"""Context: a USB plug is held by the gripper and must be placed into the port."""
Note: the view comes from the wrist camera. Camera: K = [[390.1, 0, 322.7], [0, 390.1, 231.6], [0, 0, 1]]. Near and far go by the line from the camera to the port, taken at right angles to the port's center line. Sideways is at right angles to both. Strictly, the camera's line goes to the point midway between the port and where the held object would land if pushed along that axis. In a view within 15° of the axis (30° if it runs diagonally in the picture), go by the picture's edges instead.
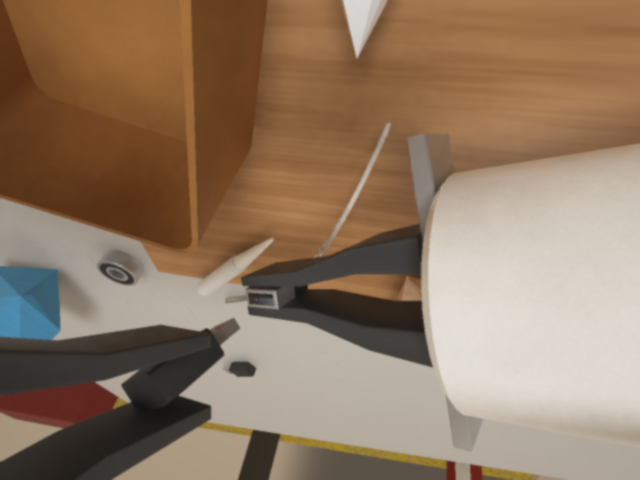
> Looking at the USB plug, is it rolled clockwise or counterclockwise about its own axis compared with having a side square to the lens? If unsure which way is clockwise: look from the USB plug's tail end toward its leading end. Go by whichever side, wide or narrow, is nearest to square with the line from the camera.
Clockwise

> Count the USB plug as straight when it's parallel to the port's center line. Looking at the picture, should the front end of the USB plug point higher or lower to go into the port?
lower

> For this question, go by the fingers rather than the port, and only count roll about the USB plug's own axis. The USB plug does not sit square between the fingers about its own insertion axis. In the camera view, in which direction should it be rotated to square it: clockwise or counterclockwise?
Clockwise

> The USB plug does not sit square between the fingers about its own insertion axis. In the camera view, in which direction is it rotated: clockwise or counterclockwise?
Counterclockwise

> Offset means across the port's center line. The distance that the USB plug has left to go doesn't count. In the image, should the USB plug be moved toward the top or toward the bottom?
Top

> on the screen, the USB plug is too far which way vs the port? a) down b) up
a

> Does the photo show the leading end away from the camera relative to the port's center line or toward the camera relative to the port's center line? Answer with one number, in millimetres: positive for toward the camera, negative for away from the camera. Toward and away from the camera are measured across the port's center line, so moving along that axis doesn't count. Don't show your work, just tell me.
+0.5

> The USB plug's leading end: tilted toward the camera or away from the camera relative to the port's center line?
Toward

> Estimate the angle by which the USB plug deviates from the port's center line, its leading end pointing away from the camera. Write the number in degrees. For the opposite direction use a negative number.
-4

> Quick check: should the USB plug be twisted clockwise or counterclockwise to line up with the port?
clockwise

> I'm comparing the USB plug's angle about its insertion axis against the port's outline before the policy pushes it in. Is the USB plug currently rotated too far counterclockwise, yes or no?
Yes.

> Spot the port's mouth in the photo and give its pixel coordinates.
[260, 299]

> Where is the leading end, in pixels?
[227, 327]

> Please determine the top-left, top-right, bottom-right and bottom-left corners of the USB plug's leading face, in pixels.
[214, 326], [234, 317], [241, 328], [220, 336]

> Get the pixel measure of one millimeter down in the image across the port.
2.5

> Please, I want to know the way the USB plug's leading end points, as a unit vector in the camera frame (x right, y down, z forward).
[0.46, -0.32, 0.83]

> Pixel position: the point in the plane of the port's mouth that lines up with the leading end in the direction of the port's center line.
[264, 304]
